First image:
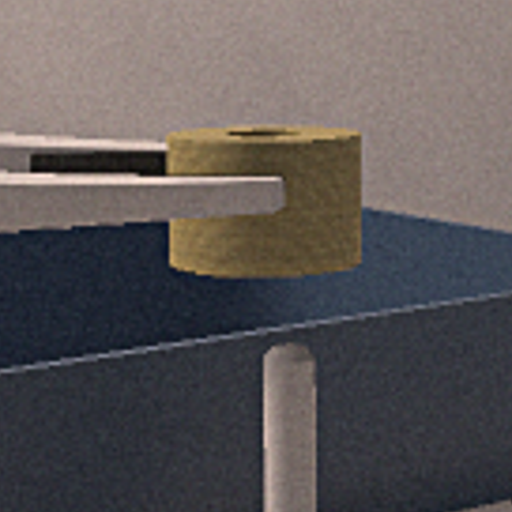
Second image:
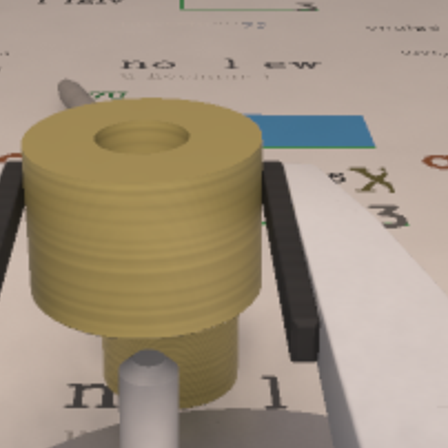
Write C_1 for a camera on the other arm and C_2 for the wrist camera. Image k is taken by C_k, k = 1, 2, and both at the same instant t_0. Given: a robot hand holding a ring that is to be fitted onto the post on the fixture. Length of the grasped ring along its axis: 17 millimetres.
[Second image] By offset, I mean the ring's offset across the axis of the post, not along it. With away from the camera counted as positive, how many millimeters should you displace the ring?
2.9 mm
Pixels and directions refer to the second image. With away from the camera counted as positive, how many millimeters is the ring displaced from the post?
-2.9 mm
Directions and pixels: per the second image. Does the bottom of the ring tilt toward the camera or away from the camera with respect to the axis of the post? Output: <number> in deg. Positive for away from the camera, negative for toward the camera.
0
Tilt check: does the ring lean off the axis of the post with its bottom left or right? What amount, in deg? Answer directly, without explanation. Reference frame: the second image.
right, 1 degree
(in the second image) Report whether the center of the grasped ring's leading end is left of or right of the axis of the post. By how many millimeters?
left, 0.2 mm
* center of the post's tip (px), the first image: x=288, y=346
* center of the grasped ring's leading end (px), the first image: x=265, y=263
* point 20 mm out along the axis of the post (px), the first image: x=286, y=198
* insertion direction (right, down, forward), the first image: [0.01, 0.97, 0.25]
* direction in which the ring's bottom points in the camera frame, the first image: [0.01, 0.97, 0.22]
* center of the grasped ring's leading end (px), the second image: x=146, y=282
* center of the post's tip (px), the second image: x=148, y=357
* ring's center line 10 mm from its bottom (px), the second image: x=143, y=199
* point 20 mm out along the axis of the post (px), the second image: x=147, y=200
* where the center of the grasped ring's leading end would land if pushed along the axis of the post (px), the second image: x=147, y=371
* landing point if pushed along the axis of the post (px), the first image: x=267, y=346
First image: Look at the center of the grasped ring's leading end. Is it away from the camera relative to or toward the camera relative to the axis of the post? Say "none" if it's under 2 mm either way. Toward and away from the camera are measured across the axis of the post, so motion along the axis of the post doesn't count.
none
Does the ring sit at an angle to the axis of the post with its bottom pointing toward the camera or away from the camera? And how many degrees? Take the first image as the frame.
toward, 1 degree
